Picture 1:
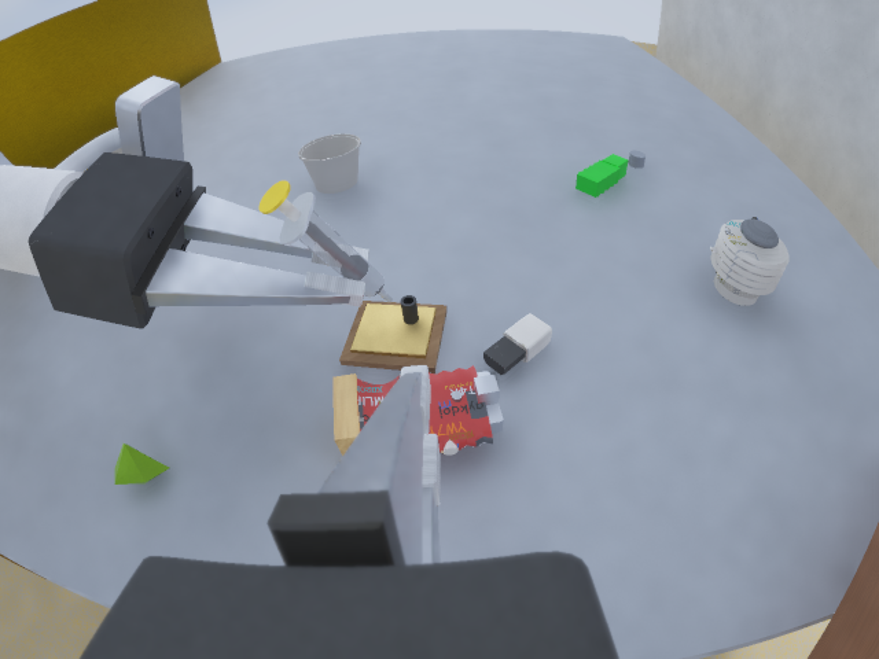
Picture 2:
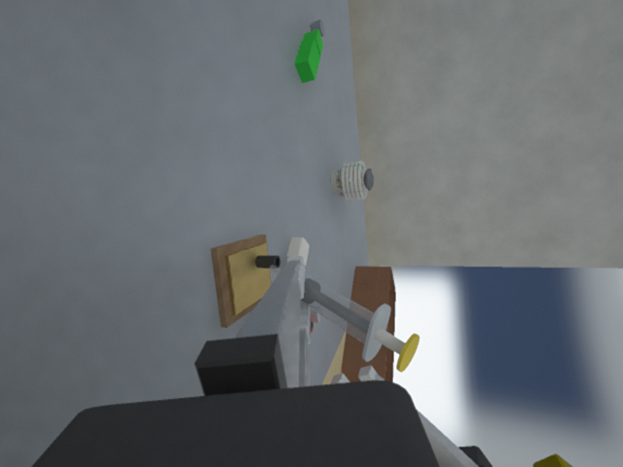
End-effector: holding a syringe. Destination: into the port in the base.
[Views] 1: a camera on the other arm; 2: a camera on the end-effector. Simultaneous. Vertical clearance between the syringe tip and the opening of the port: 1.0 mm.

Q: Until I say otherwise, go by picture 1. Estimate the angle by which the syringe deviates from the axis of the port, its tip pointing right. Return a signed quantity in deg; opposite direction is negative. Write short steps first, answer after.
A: Tip at (390, 300)
50 mm back along its center line: (333, 249)
If it were straight, that would be at (376, 222)
The difference has a component of 46.4 px left
At about 2.13 px/mm, that's 46.4 / 2.13 = 21.8 mm
Its tail end leans asin(21.8 / 50) = 26° that way, so its tip points right
Answer: 26

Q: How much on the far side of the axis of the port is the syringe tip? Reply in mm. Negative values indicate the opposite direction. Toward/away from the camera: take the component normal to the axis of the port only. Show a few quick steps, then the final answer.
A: Picture 1: tip at (390, 300), port at (408, 300)
Picture 2: tip at (271, 267), port at (277, 261)
Let g be the gap along the axis, d the offset away from picture 1's camera, and s the offset to the right in picture 1
s ≈ -9.5 mm
In picture 1 it looks 1.7 mm out along the axis: 0.73 g + 0.68 d + 0.02 s = 1.7
In picture 2 it looks -3.5 mm out along the axis: 0.87 g - 0.27 d + 0.41 s = -3.5
Solving: g = 1.0 mm, d = 1.7 mm
Answer: 1.7

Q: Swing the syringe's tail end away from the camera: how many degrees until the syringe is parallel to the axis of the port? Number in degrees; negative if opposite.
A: 9
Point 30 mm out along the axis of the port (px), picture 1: (401, 256)
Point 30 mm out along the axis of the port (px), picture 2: (320, 262)
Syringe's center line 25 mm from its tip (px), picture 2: (298, 284)
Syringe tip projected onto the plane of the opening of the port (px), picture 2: (270, 267)
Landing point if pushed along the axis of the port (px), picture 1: (390, 301)

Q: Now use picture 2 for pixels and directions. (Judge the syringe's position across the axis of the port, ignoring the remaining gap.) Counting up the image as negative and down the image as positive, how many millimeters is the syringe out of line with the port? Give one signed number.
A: +3.8 mm

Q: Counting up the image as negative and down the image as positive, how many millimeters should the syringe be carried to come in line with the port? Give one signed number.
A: -3.8 mm
